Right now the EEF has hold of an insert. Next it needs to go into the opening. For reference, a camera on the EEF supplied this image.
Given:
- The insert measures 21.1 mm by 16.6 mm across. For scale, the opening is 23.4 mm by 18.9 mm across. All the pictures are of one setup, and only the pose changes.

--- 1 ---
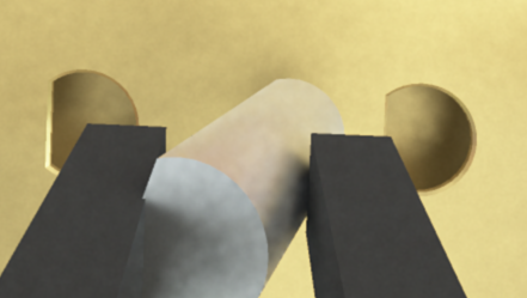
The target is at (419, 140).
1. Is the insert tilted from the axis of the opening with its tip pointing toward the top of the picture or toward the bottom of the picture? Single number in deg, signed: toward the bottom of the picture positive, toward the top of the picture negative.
+0.5
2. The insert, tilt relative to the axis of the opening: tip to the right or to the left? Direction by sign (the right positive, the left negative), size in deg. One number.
+14.0
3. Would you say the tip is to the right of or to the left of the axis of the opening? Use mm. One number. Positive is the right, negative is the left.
-29.5
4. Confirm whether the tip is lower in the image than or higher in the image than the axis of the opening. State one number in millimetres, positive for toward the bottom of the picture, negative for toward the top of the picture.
-6.3
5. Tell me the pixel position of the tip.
(289, 133)
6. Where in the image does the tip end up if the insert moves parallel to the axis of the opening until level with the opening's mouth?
(283, 110)

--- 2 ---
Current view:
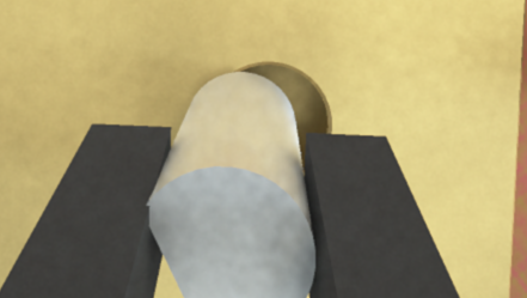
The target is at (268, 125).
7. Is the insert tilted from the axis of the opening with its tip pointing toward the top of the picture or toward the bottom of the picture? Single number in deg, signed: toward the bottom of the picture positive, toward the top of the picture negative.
-1.1
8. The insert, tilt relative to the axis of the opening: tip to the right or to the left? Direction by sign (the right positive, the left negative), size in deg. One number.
+1.4
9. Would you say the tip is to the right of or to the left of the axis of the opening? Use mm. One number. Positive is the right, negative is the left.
-5.4
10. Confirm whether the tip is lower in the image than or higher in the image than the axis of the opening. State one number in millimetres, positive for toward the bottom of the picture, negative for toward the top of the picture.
-0.1
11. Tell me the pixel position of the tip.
(240, 126)
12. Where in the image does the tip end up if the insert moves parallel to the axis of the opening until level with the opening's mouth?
(240, 124)
